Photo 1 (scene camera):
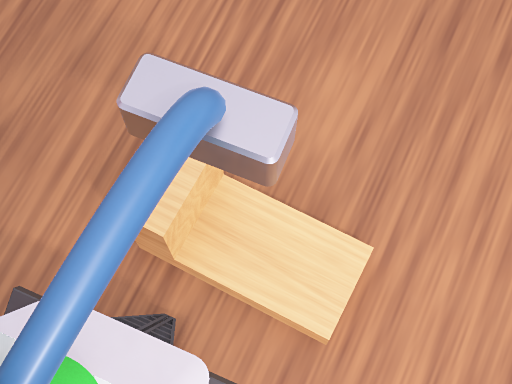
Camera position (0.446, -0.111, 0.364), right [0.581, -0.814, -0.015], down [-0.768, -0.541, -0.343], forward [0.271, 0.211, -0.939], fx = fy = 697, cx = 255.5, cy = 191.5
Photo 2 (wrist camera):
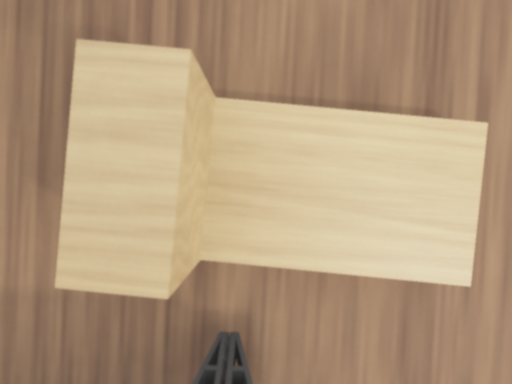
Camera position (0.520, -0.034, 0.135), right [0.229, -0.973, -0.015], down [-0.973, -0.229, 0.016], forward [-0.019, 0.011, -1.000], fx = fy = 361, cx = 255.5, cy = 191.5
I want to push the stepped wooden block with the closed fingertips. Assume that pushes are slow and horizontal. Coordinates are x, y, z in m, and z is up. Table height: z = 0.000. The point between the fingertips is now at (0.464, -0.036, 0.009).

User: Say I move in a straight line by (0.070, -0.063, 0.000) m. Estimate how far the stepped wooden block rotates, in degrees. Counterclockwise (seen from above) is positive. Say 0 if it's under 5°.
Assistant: 24
